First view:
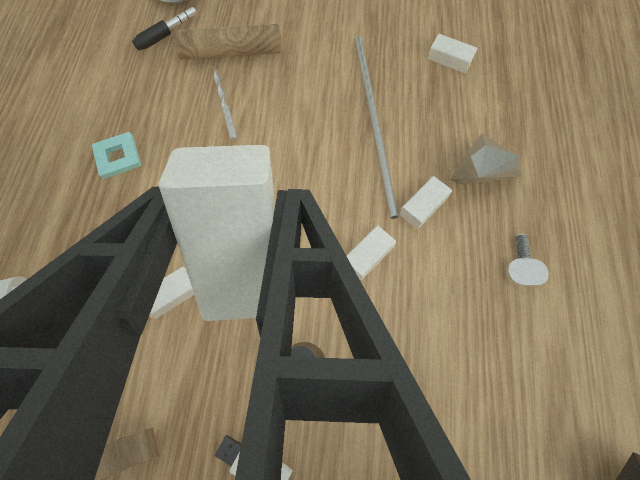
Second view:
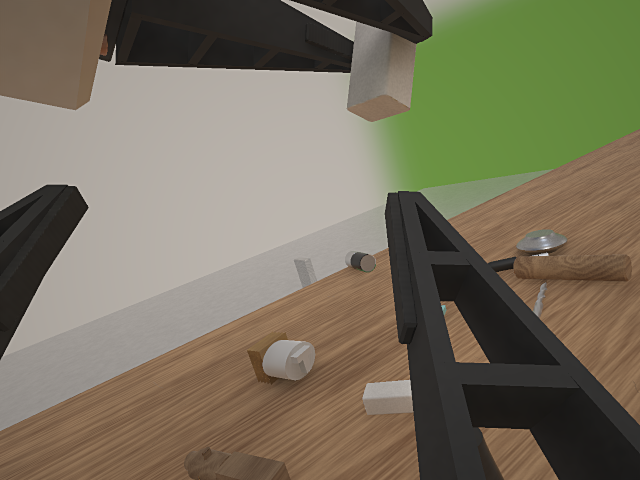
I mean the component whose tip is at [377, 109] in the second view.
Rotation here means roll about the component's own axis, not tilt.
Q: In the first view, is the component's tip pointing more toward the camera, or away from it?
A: Away

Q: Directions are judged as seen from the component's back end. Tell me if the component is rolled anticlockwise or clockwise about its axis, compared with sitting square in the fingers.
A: Anticlockwise

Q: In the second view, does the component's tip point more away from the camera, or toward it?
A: Toward
